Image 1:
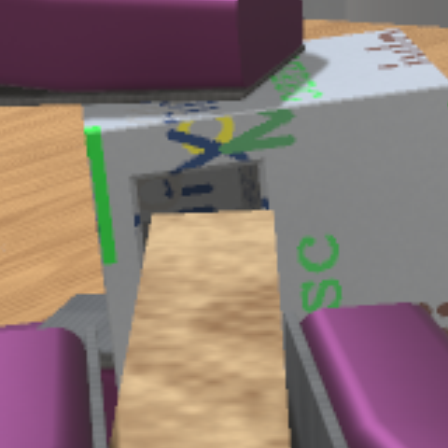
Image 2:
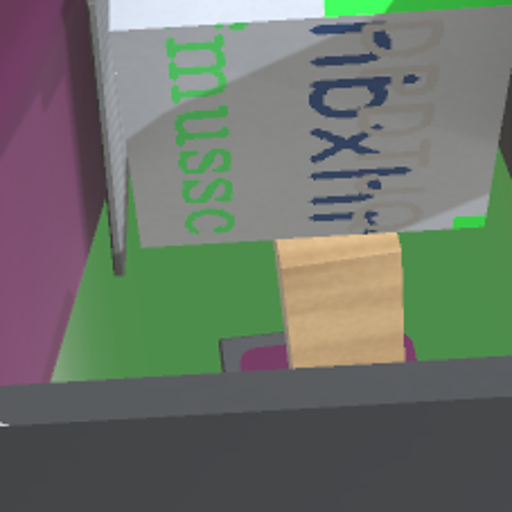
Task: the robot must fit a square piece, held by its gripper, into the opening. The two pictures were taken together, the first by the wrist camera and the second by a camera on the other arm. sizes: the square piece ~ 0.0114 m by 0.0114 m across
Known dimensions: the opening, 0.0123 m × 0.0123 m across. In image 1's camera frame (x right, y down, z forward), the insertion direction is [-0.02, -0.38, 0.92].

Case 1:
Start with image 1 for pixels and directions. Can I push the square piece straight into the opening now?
Not yet. Tilt the square piece's tail end 5 deg right and 4 deg to the far side, pivoting on its leading end. Twist it 4 deg counterclockwise, as seen from its tail end. Then push it straight in.
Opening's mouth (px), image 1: [203, 232]
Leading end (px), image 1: [214, 270]
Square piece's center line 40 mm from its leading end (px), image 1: [208, 413]
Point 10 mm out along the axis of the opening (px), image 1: [212, 262]
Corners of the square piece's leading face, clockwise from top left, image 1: [152, 214], [273, 209], [276, 326], [157, 330]
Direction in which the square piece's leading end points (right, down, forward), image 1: [0.08, -0.34, 0.94]
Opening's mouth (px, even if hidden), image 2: [332, 132]
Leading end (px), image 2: [331, 211]
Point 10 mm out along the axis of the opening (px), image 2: [330, 193]
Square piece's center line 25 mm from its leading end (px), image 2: [342, 353]
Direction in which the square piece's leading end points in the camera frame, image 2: [-0.12, -0.74, -0.66]
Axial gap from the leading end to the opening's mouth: 0.013 m
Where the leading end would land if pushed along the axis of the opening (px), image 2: [333, 132]
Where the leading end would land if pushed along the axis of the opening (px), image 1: [203, 230]
